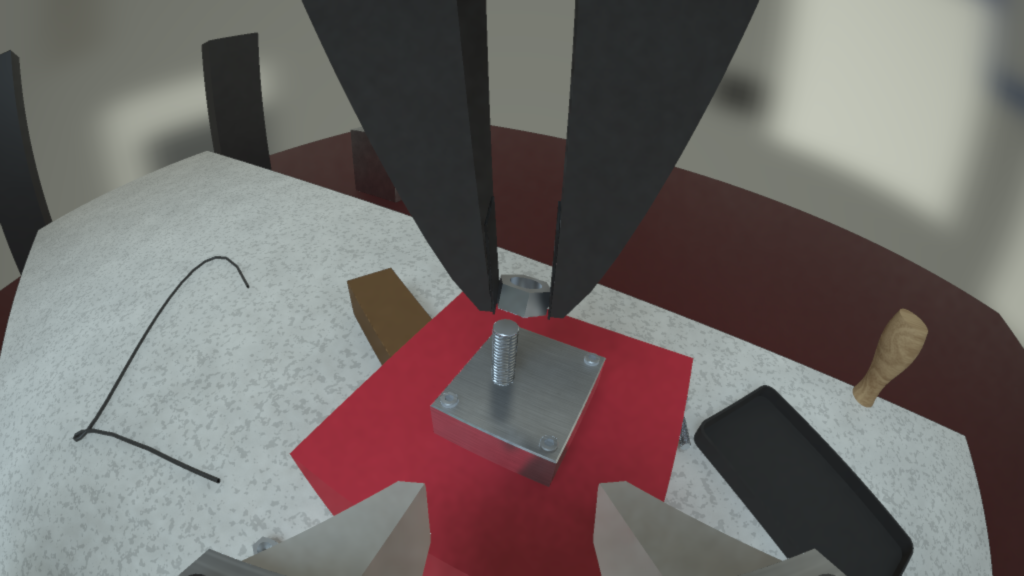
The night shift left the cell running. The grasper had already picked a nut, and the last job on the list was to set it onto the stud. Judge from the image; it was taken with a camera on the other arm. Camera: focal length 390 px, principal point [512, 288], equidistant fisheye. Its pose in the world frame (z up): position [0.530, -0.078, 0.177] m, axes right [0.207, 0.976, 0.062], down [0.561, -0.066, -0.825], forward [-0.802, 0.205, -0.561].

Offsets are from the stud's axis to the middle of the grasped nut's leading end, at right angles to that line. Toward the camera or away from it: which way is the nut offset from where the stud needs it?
Toward
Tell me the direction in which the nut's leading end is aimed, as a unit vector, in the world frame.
[0.22, -0.19, -0.96]
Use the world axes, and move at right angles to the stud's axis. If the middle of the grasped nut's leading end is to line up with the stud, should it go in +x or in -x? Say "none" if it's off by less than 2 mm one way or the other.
-x
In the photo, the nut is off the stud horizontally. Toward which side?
The right side
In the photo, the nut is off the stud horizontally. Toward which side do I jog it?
The left side
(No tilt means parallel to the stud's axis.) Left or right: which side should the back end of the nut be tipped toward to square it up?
Left
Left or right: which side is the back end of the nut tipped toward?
Right
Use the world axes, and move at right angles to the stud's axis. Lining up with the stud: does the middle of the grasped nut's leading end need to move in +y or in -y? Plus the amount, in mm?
-y, 3 mm
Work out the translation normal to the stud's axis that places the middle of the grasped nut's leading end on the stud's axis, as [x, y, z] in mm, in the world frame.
[-6.7, -2.8, 0.0]
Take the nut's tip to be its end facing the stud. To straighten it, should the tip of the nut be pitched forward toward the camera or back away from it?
The tip should be pitched back away from the camera.
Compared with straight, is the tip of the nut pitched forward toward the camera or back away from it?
The tip is pitched forward toward the camera.
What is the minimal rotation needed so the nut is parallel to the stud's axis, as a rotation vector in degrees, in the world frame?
[11, 13, 0]
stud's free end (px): [506, 326]
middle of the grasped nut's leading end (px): [520, 306]
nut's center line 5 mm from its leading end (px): [523, 292]
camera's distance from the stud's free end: 14.3 cm
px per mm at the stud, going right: 2.7
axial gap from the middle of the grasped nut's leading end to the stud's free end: 14 mm
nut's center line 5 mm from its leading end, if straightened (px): [521, 294]
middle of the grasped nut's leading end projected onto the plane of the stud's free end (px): [517, 338]
